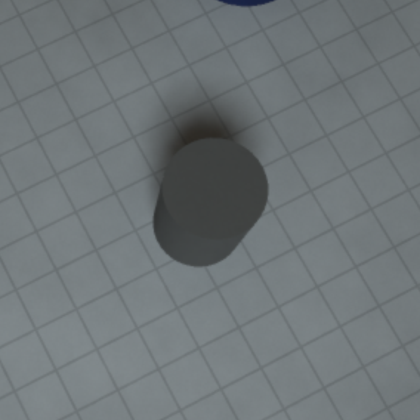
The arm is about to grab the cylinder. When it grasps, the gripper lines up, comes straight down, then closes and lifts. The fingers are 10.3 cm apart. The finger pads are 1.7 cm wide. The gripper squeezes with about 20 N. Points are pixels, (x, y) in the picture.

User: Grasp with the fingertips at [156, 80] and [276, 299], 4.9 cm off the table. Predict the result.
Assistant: The fingers miss it, and close on air.
